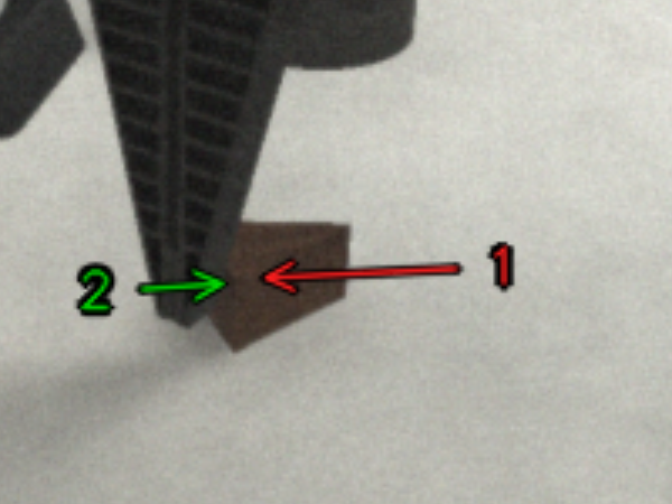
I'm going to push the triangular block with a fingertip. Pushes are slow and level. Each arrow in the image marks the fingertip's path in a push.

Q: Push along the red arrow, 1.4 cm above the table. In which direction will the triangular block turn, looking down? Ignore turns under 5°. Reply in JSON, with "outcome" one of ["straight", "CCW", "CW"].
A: {"outcome": "CCW"}
